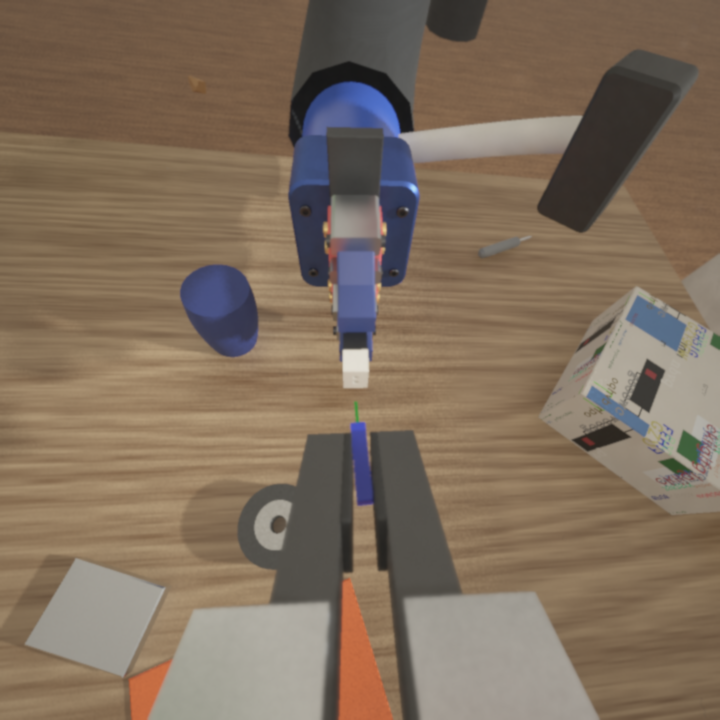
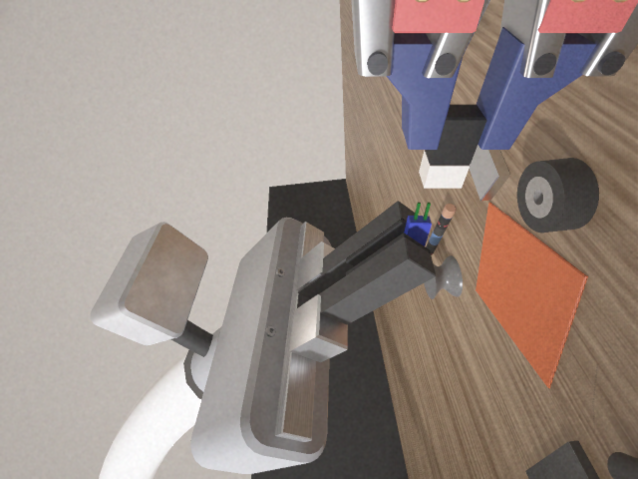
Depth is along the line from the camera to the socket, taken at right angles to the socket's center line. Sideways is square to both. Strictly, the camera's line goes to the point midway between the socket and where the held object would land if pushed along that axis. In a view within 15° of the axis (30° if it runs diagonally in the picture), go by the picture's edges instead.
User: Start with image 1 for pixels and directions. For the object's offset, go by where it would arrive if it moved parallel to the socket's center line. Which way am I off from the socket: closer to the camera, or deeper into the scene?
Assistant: Closer to the camera.
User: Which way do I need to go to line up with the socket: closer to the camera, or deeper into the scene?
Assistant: Deeper into the scene.
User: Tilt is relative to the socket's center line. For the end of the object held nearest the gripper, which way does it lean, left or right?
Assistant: right
